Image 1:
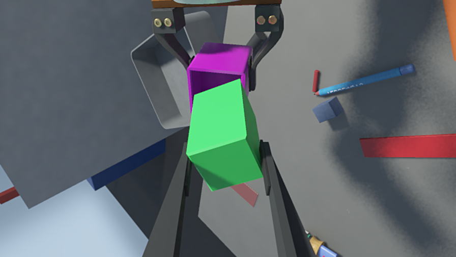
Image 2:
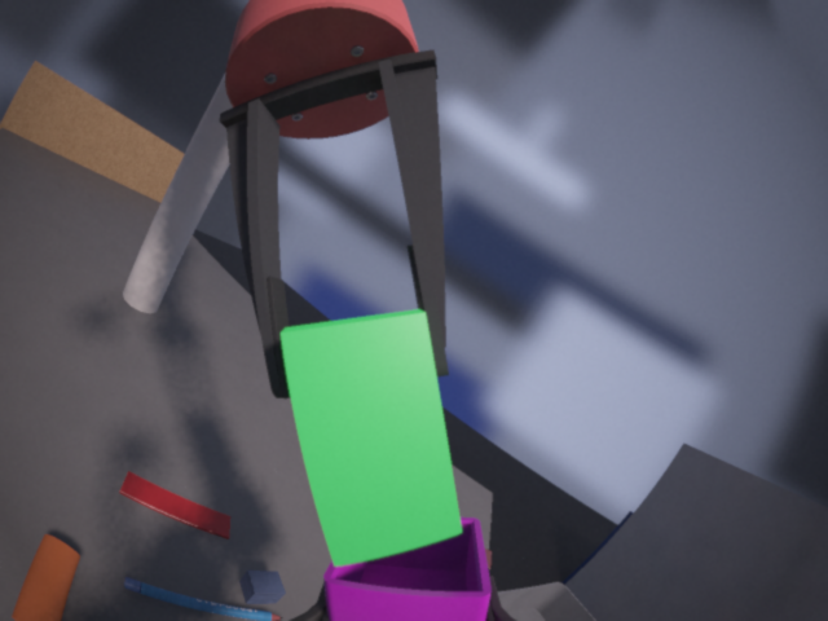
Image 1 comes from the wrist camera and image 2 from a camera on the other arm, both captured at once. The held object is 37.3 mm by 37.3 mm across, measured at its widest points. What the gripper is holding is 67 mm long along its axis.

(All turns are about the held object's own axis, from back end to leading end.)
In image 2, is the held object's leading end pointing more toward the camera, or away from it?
away
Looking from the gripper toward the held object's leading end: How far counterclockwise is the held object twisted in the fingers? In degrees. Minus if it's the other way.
+22.2
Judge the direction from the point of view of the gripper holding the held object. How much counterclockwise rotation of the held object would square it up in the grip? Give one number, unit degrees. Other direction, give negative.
-22.2
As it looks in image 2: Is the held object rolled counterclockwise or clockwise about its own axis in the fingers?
counterclockwise
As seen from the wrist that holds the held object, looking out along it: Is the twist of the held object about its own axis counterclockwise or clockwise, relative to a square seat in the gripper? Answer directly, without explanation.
counterclockwise
